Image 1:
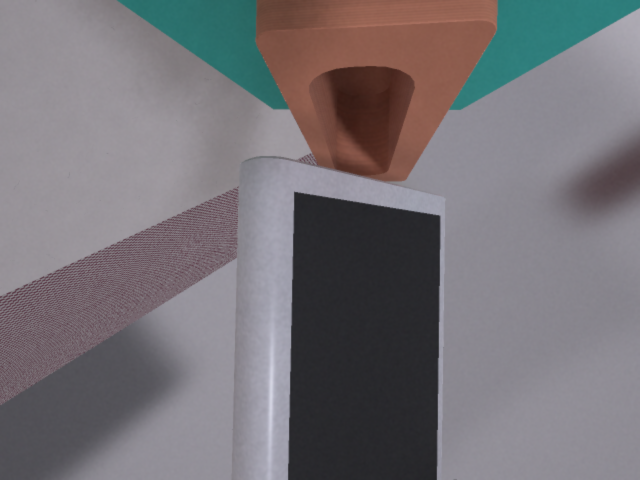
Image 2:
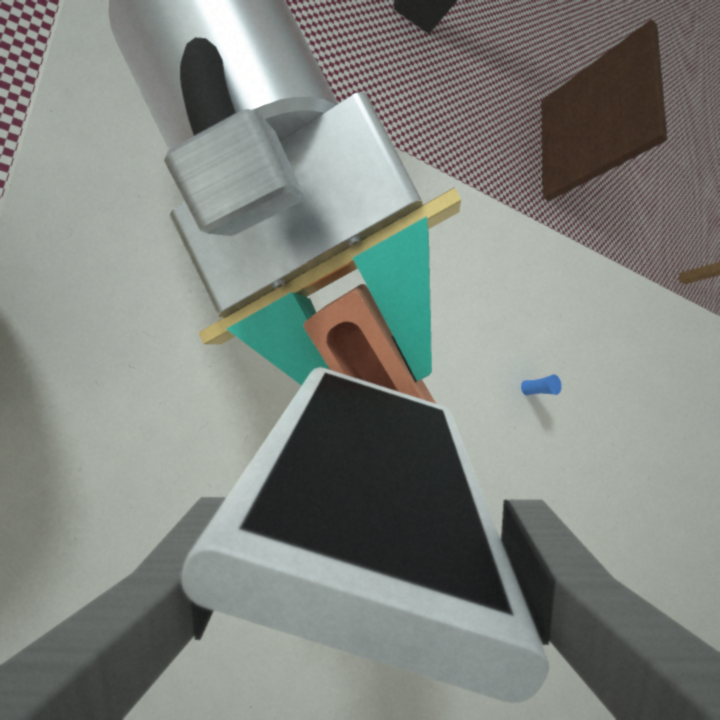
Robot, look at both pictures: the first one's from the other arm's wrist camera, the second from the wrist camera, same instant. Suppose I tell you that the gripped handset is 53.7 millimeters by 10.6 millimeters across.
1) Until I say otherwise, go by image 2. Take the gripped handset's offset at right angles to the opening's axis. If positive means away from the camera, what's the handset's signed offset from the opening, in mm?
+2 mm
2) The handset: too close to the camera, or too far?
Too far
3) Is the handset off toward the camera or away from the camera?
away from the camera
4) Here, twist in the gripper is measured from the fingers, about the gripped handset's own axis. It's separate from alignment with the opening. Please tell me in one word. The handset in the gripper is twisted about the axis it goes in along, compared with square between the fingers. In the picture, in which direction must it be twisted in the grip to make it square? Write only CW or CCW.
CCW
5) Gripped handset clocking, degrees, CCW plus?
-18°
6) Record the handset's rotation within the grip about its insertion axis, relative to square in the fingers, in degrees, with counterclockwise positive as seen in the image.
-18°
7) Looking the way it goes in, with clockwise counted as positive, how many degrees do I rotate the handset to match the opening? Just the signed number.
+41
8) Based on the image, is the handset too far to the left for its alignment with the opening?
No
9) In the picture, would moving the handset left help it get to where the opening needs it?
Yes
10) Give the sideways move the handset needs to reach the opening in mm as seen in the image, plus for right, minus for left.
-2 mm
